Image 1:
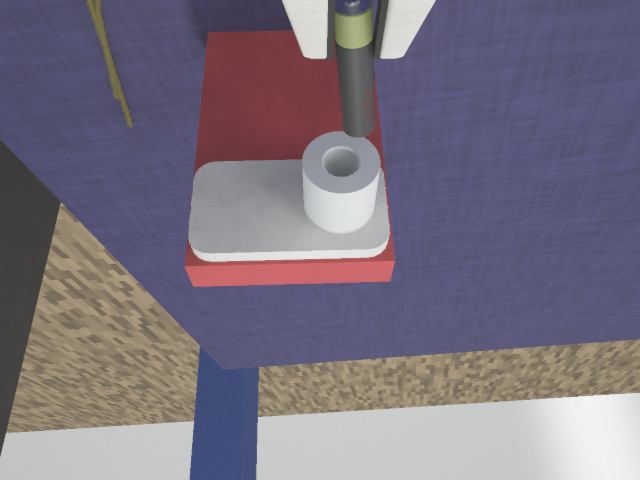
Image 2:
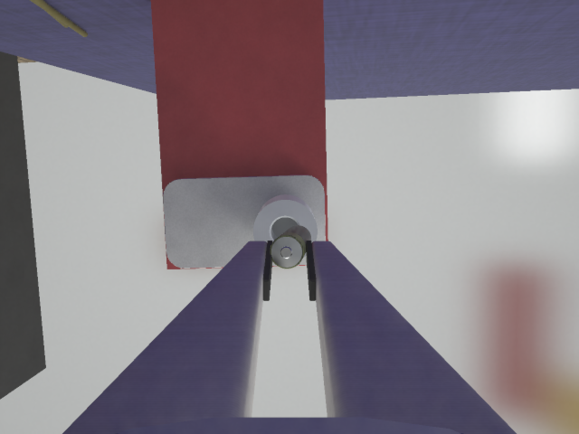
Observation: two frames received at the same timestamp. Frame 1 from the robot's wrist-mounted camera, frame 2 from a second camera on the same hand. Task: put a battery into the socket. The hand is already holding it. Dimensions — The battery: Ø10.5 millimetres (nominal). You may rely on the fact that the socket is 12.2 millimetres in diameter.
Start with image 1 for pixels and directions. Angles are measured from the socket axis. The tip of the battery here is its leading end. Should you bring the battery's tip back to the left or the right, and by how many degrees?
The left, 6°
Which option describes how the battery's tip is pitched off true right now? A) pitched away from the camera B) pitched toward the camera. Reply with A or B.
B
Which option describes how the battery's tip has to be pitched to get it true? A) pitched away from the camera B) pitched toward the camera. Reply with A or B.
A
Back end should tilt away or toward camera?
toward
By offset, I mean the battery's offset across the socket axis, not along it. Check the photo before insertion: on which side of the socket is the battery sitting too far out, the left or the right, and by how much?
The right, 5 mm
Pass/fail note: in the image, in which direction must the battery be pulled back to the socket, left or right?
Left
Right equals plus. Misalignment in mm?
5 mm
